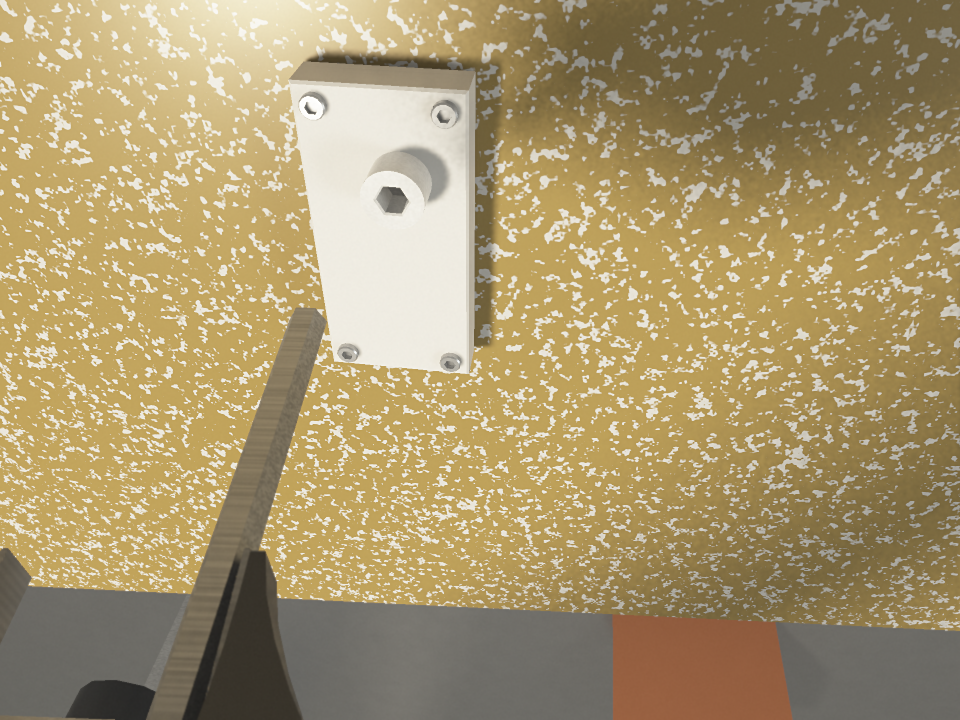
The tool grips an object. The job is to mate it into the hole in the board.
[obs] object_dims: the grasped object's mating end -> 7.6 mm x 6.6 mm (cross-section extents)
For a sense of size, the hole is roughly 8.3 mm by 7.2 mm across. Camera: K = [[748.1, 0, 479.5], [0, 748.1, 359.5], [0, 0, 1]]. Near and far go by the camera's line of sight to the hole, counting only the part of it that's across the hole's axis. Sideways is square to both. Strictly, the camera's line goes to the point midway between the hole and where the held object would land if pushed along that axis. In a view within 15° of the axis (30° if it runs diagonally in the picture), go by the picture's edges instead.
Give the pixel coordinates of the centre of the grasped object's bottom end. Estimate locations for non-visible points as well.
[308, 319]
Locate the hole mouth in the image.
[392, 201]
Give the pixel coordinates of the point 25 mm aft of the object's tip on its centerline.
[279, 408]
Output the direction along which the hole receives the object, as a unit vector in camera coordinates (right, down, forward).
[0.13, -0.66, 0.74]
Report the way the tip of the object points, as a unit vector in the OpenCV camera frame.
[0.04, -0.67, 0.74]
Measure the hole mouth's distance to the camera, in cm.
18.7 cm
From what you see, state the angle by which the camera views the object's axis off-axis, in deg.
41
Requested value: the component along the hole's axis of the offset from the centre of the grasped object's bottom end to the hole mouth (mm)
44.9
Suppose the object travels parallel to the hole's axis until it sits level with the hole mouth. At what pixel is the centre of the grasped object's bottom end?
[362, 206]
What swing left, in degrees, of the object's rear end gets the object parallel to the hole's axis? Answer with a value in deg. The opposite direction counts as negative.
+5
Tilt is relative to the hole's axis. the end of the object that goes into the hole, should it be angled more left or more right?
right
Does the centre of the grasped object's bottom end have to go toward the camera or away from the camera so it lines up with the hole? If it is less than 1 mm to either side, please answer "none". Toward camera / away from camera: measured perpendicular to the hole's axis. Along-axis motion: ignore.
toward
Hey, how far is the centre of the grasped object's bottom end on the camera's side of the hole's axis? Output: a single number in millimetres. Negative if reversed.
-5.0
